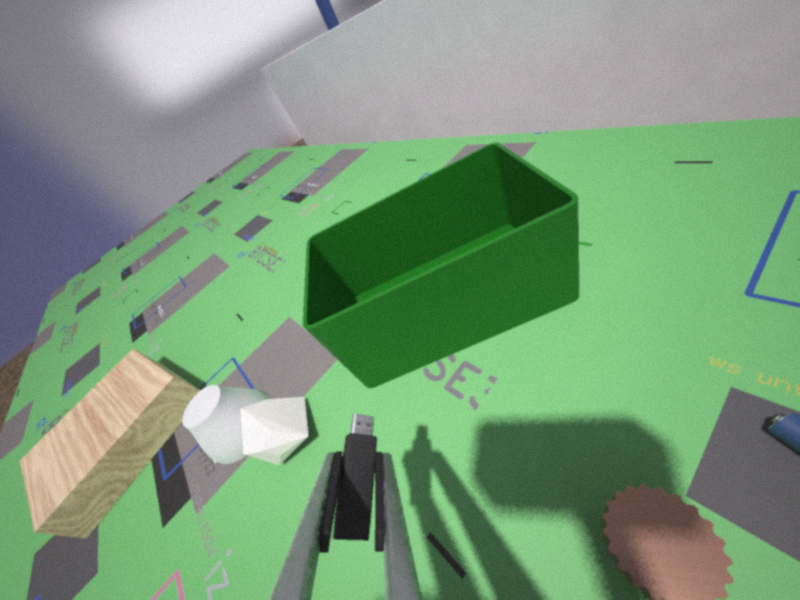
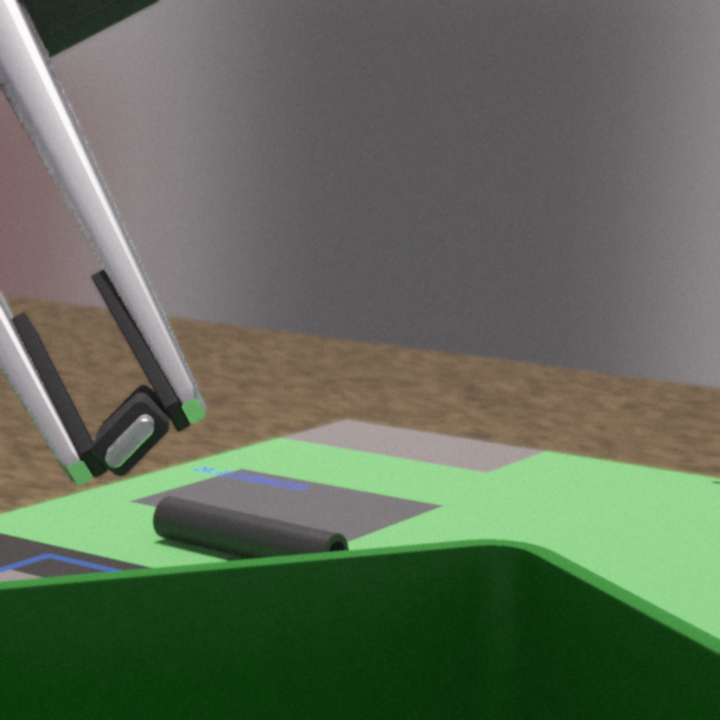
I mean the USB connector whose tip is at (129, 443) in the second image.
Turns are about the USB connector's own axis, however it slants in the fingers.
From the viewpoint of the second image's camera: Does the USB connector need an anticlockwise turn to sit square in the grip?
no

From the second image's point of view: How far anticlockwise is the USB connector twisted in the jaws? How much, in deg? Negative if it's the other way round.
17

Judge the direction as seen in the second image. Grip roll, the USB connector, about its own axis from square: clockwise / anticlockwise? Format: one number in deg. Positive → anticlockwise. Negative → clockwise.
17

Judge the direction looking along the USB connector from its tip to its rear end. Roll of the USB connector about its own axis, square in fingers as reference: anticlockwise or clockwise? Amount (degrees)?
anticlockwise, 17°
